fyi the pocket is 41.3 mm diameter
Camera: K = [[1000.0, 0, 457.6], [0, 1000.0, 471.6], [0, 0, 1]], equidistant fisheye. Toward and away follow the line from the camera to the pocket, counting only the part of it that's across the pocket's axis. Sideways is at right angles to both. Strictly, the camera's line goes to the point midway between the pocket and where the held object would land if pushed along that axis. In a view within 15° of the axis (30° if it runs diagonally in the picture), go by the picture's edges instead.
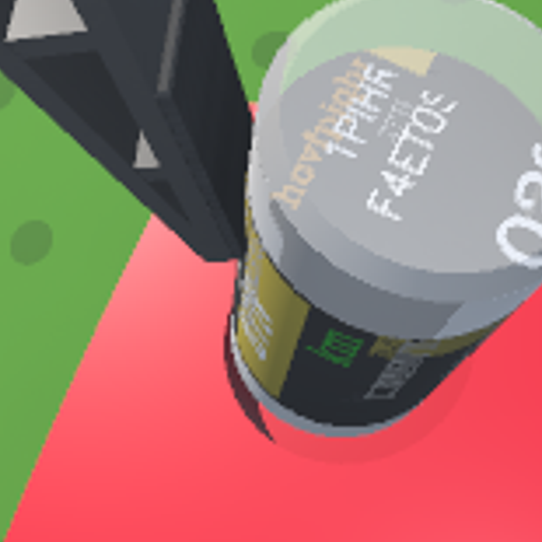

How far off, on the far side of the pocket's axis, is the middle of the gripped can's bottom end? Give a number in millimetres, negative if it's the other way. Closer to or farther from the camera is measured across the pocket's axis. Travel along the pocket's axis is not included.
-0.2
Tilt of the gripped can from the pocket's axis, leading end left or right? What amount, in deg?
13.9° left
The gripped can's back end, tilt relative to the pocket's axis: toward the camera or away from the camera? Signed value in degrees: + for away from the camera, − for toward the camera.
-7.7
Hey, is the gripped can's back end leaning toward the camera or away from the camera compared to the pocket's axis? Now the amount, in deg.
7.7° toward
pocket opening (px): (347, 337)
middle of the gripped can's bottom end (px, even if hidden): (337, 334)
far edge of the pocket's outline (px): (298, 233)
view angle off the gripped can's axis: 17.7°
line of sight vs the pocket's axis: 18.7°
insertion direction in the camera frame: [0.03, 0.16, 0.99]
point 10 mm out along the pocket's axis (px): (339, 318)
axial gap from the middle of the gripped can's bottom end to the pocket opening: 4.2 mm
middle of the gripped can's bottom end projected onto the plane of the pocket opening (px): (341, 341)
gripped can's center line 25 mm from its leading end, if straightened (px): (311, 279)
